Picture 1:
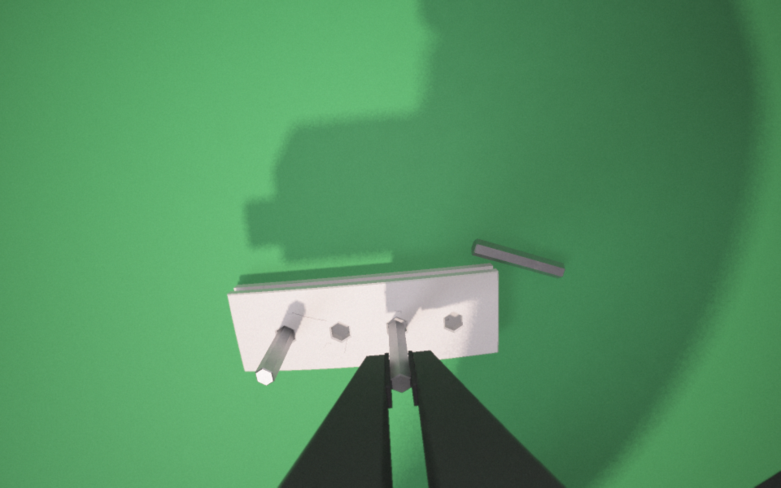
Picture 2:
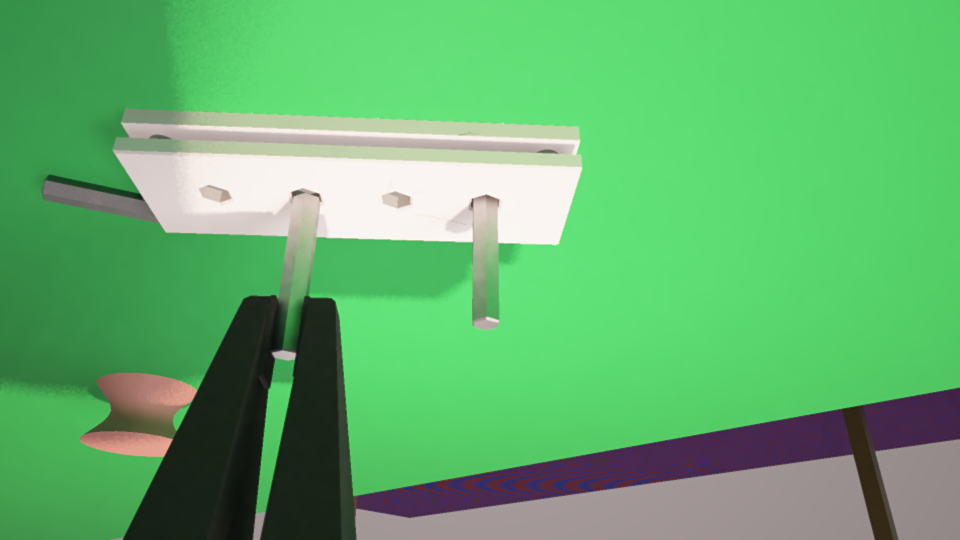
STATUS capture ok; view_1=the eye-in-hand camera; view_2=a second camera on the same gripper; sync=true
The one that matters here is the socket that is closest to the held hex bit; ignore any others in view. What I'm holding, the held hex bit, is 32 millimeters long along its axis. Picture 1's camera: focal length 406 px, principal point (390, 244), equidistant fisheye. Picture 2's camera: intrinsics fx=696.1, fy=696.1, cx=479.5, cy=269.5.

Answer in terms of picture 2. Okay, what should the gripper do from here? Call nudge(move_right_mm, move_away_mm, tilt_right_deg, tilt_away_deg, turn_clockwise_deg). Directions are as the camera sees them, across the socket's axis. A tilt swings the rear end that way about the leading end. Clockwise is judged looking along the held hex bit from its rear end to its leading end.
nudge(-0.3, 0.1, 0, 0, 0)

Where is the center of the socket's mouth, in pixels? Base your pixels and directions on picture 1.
(397, 327)

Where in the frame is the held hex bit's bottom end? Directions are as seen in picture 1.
(396, 328)

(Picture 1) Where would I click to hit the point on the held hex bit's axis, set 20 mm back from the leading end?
(399, 359)

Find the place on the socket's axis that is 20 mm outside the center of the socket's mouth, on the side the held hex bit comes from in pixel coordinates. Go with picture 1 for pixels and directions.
(400, 358)

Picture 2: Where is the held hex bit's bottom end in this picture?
(307, 199)

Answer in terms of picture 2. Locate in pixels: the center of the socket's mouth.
(306, 198)

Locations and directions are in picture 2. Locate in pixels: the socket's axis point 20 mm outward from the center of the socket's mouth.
(292, 291)

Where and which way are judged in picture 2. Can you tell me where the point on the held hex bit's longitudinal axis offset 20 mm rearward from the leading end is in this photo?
(294, 292)

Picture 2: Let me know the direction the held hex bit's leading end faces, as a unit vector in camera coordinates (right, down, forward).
[0.00, -0.88, 0.47]

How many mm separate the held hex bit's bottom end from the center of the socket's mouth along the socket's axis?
0.2 mm

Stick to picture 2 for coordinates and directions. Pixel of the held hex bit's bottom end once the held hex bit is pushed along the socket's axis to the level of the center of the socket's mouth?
(307, 198)

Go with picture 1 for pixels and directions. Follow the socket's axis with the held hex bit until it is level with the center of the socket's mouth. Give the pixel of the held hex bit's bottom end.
(396, 327)
